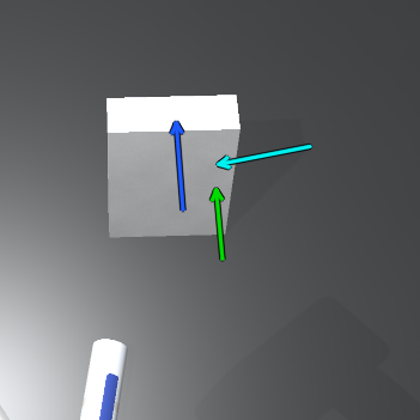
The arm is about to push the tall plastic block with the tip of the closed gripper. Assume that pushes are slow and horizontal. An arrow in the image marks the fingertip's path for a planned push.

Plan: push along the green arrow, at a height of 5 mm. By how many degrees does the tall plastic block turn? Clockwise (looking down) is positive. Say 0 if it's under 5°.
-36
